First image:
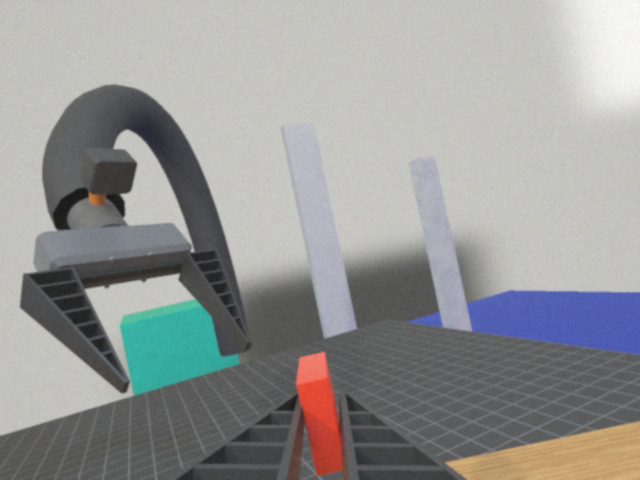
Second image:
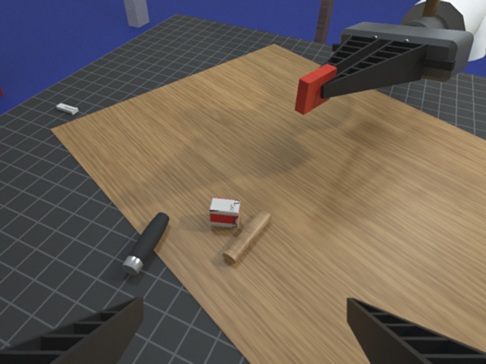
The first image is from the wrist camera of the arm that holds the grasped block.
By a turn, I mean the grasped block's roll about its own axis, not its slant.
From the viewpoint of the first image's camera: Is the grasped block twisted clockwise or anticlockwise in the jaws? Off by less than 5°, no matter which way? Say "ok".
anticlockwise

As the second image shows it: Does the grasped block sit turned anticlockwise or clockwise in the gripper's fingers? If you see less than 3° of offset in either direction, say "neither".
clockwise

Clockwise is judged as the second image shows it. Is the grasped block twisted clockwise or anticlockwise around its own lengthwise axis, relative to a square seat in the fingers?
clockwise
